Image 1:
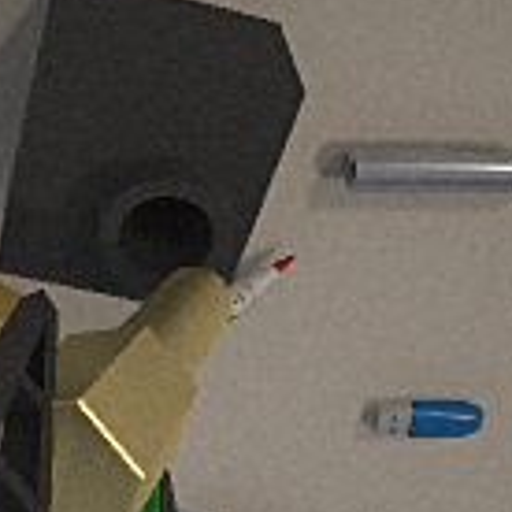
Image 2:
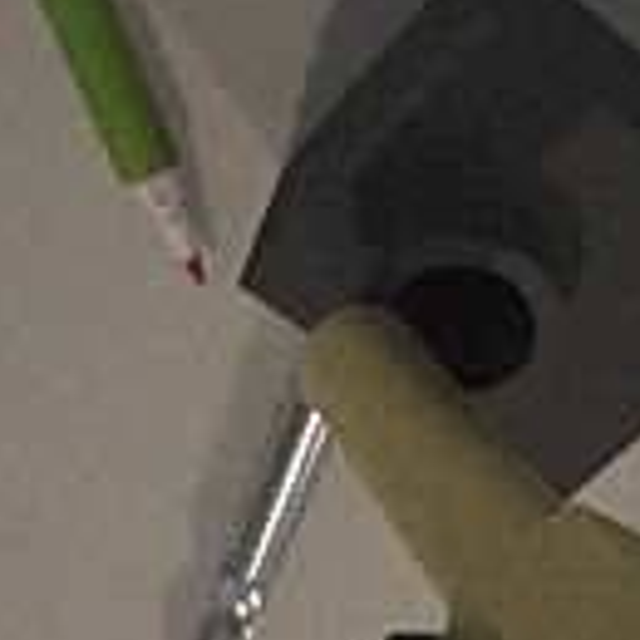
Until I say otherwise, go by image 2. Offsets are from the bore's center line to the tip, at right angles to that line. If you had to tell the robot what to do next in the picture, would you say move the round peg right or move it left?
I'd say move it right.
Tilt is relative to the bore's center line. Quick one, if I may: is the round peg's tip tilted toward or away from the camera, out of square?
Away
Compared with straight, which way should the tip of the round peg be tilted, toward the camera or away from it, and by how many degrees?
Toward the camera, 10°
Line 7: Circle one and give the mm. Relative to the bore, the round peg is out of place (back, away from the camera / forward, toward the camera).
Back, away from the camera, 3 mm
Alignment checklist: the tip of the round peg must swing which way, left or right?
right
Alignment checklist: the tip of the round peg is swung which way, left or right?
left
